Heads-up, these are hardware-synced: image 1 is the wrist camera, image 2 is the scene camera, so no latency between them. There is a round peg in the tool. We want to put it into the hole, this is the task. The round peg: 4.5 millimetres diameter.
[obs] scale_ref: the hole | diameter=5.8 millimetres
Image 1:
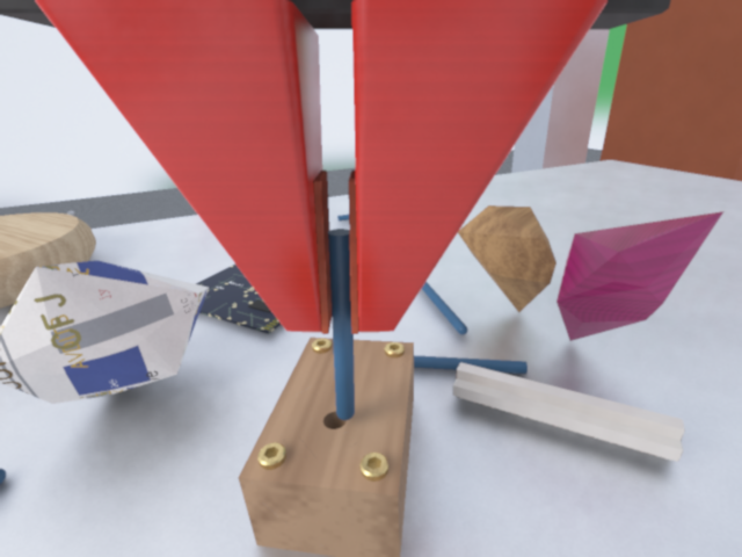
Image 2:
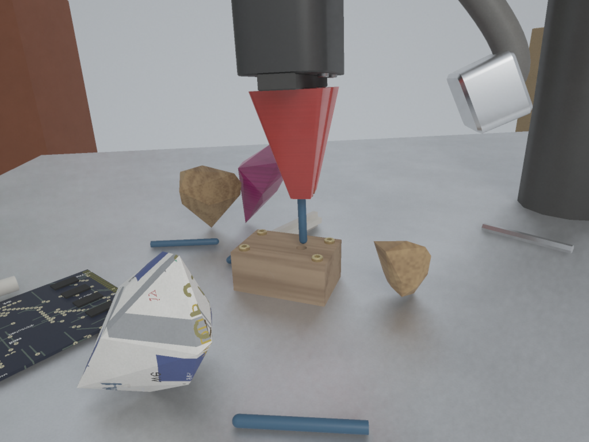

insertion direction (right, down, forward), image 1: [0.04, 0.90, 0.43]
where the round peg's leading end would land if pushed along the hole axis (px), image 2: (303, 245)
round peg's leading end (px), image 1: (345, 417)
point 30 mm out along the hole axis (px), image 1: (323, 313)
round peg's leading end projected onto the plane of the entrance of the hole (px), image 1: (346, 421)
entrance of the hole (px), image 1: (334, 420)
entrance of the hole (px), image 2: (301, 247)
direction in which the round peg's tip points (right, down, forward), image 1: [0.00, 0.91, 0.40]
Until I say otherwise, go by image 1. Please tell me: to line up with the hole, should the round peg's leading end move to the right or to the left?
left
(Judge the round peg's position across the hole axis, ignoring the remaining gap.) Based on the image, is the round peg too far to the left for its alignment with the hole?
No
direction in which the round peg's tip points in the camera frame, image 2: [0.04, 0.95, 0.30]
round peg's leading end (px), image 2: (303, 243)
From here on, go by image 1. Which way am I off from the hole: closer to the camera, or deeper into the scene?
Closer to the camera.
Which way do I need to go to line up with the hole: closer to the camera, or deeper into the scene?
Deeper into the scene.
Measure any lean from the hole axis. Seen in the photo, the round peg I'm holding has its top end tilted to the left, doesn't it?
No
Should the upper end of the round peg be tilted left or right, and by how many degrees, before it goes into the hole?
Left, 3 degrees
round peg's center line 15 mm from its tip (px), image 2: (302, 217)
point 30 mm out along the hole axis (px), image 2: (300, 194)
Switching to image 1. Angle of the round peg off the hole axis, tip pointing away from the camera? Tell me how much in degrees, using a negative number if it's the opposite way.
-1
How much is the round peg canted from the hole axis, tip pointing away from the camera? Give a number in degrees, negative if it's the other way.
-1
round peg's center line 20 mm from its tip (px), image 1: (343, 347)
